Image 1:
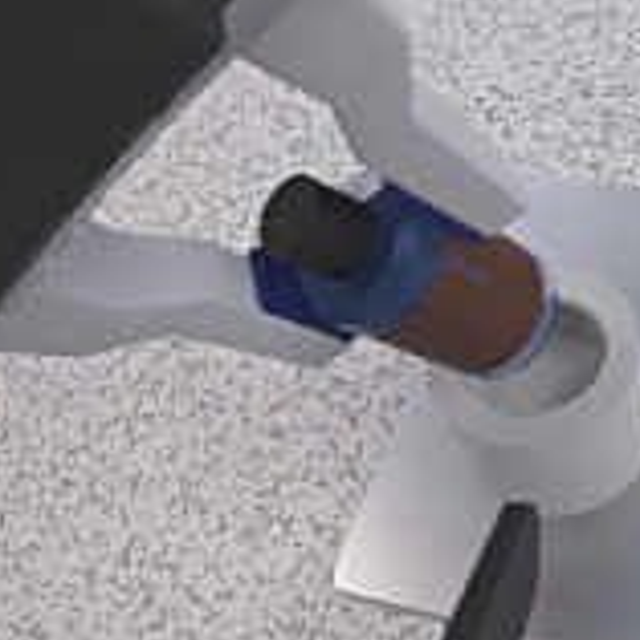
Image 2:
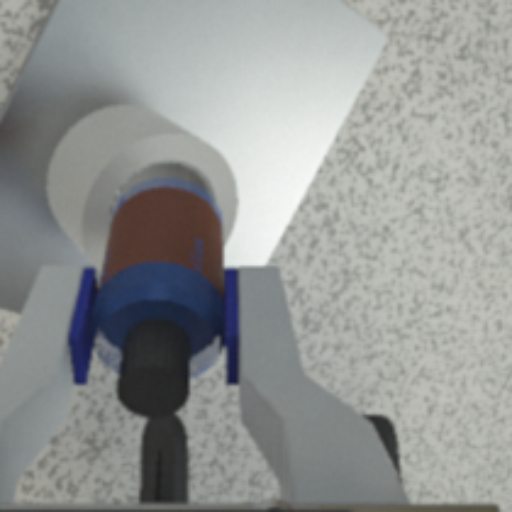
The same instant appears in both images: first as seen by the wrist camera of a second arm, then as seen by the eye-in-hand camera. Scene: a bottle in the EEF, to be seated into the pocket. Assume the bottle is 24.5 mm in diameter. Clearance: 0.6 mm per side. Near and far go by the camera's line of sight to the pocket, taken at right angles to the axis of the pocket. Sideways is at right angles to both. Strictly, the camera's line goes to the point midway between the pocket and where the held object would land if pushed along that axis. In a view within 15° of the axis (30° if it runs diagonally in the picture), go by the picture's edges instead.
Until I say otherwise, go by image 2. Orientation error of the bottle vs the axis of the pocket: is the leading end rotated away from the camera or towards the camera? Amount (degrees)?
away, 12°
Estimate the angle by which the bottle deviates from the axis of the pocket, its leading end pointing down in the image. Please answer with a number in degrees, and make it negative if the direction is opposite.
-26
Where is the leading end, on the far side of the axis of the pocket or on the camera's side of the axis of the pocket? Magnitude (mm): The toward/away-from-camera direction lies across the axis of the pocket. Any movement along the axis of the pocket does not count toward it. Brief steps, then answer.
Image 2: leading end at (168, 220), pocket at (163, 216)
Image 1: leading end at (505, 315), pocket at (532, 351)
Let g be the gap along the axis, d the offset away from image 2's camera, and s the offset downward in image 2
s ≈ 0.0 mm
In image 2 it looks 1.4 mm out along the axis: 0.53 g + 0.85 d = 1.4
In image 1 it looks 7.6 mm out along the axis: 0.61 g - 0.59 d - 0.53 s = 7.6
Solving: g = 8.8 mm, d = -3.8 mm
Final answer: camera's side, 3.8 mm
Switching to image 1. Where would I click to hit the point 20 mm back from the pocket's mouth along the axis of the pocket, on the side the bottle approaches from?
(510, 282)
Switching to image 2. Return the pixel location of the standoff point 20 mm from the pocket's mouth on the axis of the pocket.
(201, 248)
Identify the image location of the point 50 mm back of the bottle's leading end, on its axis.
(153, 381)
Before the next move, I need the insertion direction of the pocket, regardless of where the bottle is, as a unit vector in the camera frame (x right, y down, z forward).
[-0.46, -0.35, 0.82]
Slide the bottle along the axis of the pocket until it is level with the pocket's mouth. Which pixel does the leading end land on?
(153, 207)
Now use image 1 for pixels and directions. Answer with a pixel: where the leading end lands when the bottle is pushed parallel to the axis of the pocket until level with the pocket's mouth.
(514, 344)
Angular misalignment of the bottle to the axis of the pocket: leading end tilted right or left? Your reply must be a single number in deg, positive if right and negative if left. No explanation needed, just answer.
27
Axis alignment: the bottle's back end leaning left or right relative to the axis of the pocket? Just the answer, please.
left
